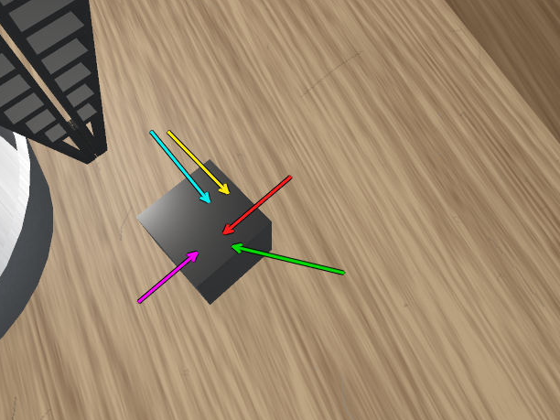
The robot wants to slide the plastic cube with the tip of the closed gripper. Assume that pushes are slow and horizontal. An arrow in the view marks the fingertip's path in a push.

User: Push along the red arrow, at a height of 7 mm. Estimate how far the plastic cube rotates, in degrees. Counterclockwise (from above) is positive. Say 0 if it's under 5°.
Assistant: 0
